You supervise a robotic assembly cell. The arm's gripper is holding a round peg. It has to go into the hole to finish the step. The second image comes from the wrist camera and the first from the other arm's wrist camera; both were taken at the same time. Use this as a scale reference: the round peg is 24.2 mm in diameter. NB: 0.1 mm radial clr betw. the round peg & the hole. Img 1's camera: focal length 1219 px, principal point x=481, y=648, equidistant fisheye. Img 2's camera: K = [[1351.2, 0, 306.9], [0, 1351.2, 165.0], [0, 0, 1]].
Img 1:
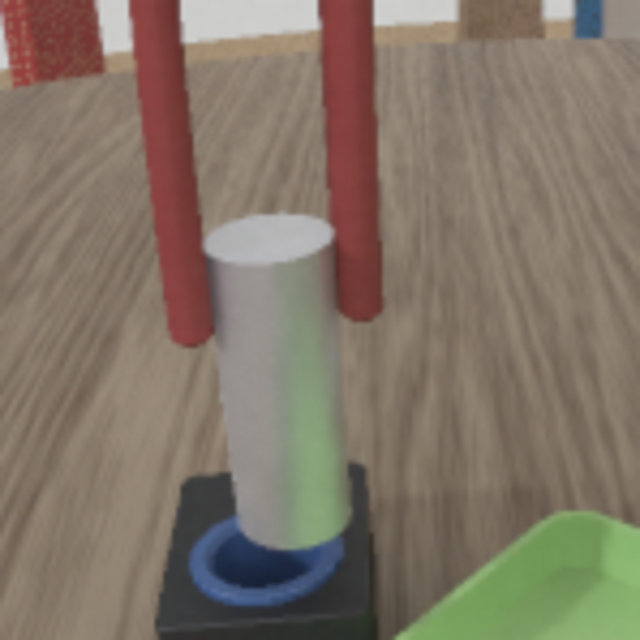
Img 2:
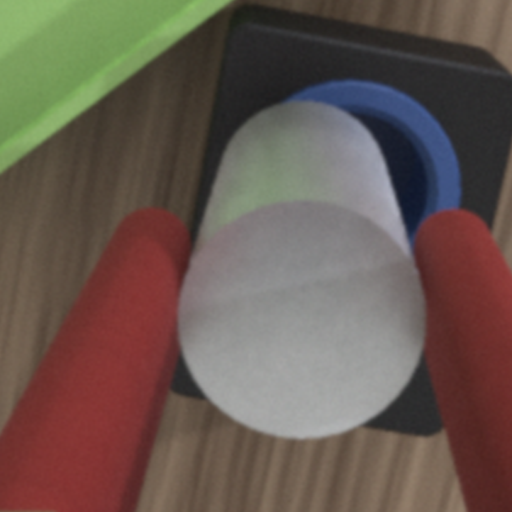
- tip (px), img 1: x=294, y=514
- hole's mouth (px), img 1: x=265, y=550
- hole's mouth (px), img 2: x=348, y=193
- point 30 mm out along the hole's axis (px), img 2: x=361, y=251
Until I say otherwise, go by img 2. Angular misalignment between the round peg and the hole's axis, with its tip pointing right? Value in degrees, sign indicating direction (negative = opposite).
1
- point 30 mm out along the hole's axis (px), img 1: x=246, y=433
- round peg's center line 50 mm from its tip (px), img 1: x=274, y=304
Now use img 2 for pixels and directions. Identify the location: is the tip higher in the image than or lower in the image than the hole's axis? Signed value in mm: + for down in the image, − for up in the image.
-4.1
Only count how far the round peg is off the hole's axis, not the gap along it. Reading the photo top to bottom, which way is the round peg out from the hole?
Toward the top
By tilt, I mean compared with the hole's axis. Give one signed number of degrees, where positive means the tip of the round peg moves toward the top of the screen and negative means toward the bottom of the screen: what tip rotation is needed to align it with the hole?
2
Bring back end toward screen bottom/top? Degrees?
Toward screen bottom, 2°
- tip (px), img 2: x=302, y=184
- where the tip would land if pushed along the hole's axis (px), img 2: x=301, y=167
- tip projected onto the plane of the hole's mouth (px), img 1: x=300, y=554
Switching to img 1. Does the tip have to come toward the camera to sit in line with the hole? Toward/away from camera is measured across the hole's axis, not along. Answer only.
no
